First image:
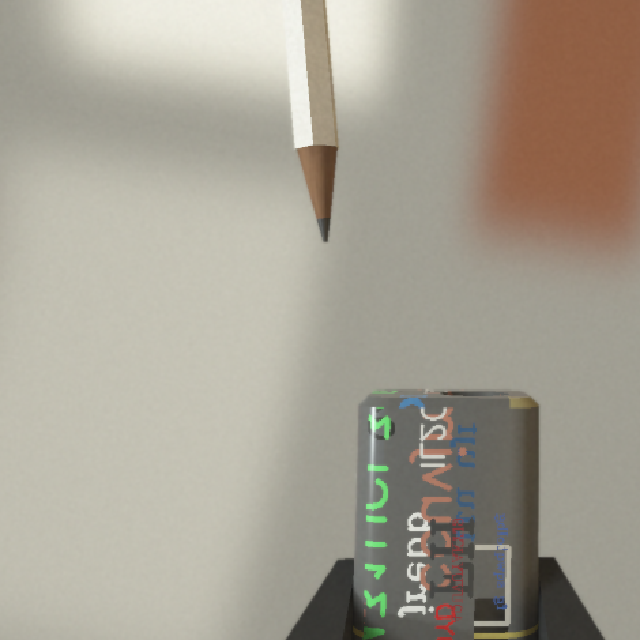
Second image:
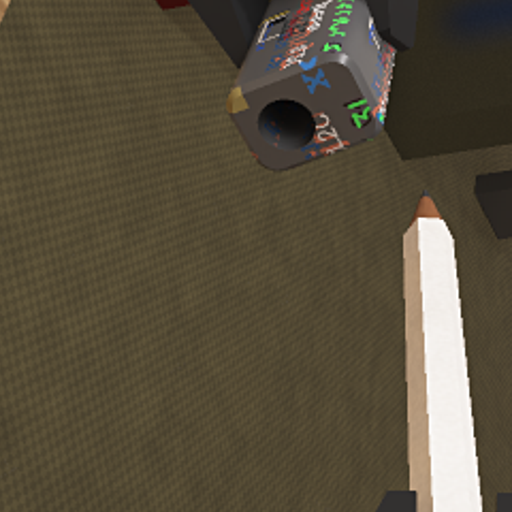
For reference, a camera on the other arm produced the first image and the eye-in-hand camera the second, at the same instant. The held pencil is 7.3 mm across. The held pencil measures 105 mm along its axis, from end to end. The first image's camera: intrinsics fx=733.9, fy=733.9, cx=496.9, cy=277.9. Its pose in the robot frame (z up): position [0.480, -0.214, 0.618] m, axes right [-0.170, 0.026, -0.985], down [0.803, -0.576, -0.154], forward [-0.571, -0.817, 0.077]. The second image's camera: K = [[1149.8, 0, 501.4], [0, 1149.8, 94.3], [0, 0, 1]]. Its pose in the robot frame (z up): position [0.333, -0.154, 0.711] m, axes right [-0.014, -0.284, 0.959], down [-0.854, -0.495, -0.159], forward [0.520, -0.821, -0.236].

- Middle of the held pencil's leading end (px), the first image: (325, 242)
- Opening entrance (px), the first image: (474, 393)
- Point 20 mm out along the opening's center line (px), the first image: (476, 256)
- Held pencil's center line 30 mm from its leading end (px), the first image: (309, 54)
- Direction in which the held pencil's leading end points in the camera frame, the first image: [0.09, 1.00, -0.03]
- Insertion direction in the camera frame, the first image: [-0.01, 1.00, -0.09]
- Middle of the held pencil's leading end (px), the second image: (425, 192)
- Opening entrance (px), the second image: (286, 125)
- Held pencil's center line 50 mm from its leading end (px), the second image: (437, 383)
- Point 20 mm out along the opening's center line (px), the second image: (267, 185)
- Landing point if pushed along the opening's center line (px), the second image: (431, 122)
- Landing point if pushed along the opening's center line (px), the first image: (321, 388)

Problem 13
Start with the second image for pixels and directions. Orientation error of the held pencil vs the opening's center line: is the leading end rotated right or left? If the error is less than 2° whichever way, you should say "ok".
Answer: Left

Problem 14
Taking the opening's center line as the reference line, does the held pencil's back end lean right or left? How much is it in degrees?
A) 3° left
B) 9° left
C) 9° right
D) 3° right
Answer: D

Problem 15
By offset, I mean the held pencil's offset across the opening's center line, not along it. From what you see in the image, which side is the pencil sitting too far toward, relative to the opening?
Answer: The right

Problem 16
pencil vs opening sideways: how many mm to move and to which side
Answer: 25 mm, left

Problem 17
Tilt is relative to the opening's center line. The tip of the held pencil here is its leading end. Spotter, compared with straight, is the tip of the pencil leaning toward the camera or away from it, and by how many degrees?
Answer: Away from the camera, 6°

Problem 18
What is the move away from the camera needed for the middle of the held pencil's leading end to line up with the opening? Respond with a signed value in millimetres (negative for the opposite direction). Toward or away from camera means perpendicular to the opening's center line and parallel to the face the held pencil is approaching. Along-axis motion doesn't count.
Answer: 6

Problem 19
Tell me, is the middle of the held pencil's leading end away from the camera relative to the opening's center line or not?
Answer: No

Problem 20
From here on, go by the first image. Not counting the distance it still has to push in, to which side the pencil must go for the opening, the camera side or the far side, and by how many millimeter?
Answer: To the camera side, 11 mm.

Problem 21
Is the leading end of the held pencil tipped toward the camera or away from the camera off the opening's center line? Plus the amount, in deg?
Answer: Away, 3°

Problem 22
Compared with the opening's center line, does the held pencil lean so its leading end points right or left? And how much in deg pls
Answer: Right, 6°

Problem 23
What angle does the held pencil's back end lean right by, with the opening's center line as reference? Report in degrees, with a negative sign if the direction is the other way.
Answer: -6
